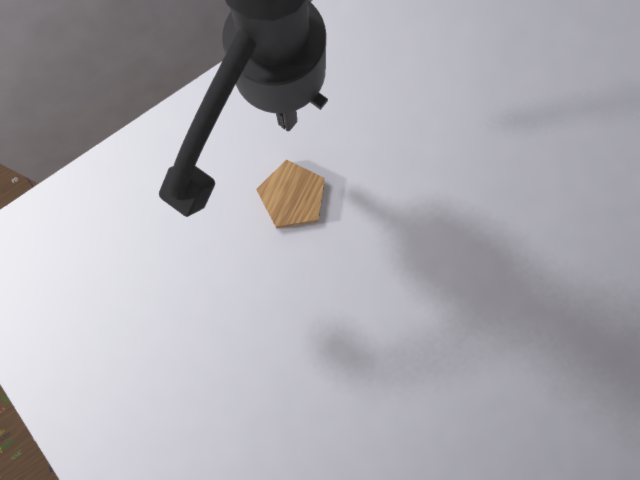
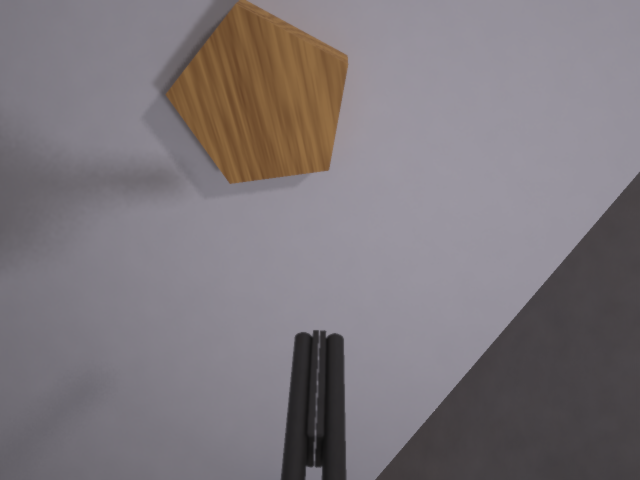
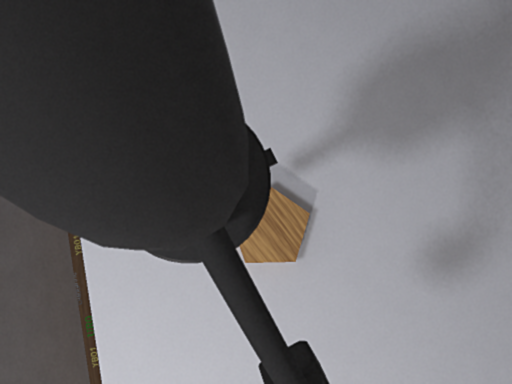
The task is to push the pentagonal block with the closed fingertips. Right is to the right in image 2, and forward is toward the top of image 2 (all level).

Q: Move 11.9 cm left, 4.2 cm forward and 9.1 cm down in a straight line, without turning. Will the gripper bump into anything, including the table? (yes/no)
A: no
